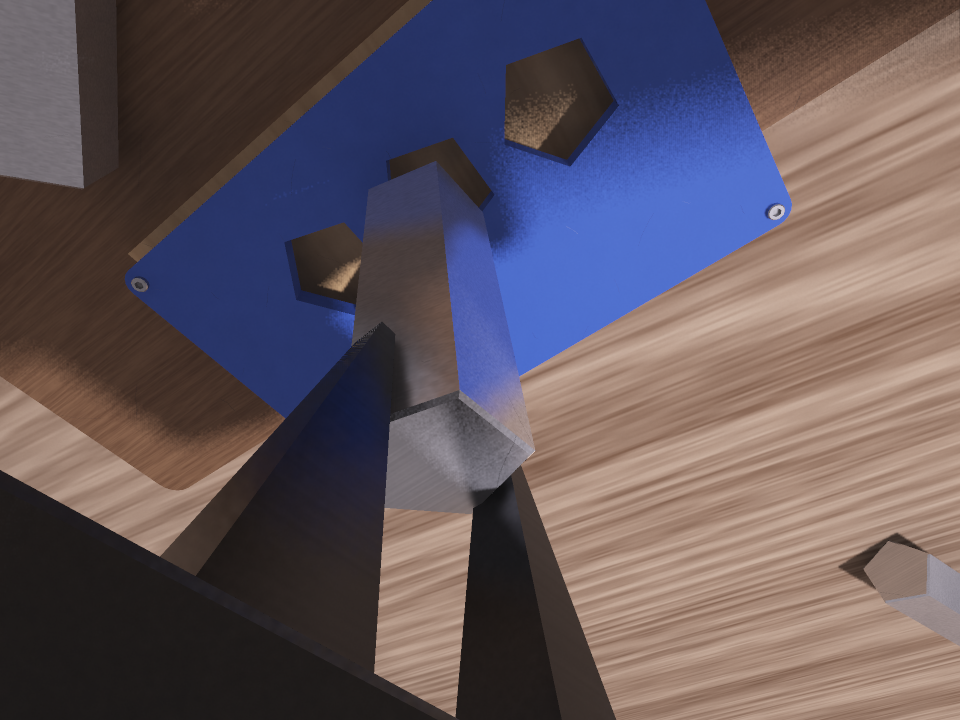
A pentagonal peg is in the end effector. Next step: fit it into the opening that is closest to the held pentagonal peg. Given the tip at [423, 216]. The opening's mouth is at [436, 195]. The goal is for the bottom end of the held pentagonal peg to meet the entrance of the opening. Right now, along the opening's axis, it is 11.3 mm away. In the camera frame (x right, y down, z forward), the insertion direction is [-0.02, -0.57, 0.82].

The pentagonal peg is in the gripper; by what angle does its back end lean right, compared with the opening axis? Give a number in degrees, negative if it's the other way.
6

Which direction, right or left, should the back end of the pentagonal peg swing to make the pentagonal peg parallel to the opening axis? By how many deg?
Left, 6°

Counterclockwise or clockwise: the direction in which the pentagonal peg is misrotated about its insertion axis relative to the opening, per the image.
counterclockwise

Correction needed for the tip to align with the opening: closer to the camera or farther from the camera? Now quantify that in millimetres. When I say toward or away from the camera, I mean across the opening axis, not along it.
Closer, 3.3 mm

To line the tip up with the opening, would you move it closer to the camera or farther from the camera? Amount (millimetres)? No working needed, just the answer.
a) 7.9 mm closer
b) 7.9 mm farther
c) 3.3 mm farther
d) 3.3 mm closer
d

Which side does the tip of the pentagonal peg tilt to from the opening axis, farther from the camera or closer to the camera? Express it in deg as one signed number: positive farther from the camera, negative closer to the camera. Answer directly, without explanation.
-5

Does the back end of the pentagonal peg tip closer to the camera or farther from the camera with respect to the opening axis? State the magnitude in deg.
Farther, 5°

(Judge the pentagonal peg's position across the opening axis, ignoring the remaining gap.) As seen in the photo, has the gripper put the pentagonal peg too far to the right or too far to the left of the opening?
It has put it too far to the left.

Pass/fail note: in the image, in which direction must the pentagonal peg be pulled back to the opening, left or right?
Right

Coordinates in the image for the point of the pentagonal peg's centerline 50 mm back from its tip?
[428, 315]

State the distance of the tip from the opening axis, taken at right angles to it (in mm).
4.5 mm
